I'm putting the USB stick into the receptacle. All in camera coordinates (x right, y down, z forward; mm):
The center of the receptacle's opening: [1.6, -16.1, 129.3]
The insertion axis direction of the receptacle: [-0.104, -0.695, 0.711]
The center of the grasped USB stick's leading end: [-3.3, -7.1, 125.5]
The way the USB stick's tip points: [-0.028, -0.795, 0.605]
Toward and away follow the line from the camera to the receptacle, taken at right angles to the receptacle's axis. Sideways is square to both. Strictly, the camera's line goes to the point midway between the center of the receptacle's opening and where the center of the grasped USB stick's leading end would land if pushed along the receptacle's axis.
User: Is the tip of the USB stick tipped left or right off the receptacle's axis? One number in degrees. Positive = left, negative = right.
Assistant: -5
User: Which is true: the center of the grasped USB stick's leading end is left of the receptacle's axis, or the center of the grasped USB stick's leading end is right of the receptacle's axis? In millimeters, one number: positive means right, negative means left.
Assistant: -6.1
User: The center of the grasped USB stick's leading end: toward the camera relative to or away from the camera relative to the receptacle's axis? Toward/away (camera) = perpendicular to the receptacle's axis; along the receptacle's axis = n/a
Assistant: Away
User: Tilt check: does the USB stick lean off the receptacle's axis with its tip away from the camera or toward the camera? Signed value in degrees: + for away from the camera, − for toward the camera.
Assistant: -8
